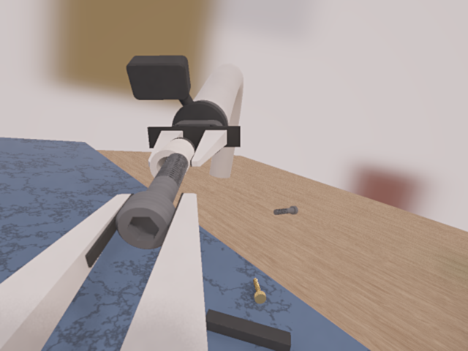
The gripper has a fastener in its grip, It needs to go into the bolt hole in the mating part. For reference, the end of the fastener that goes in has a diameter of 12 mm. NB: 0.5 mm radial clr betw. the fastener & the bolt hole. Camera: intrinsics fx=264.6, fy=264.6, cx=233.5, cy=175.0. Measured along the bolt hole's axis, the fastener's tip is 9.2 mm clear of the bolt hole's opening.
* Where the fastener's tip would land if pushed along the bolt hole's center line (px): (180, 158)
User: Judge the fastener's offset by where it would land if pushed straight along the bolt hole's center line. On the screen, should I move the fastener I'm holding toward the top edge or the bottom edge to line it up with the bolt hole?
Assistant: bottom
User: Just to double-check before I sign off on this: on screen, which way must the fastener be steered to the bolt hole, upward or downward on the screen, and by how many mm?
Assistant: Downward, 5.2 mm
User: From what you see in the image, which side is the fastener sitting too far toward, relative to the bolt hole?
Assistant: The right
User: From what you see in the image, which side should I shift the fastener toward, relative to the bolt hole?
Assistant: The left
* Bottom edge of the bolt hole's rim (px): (168, 178)
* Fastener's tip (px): (177, 162)
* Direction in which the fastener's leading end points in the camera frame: [-0.01, -0.40, 0.91]
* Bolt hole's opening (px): (167, 167)
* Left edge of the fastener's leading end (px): (166, 162)
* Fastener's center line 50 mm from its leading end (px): (151, 212)
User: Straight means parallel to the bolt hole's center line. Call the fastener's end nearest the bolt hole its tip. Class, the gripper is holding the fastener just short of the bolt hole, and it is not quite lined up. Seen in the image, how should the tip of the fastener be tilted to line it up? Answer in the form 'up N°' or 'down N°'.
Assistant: down 6°
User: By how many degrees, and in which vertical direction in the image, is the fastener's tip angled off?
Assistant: 6° up
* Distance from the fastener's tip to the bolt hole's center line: 9.2 mm
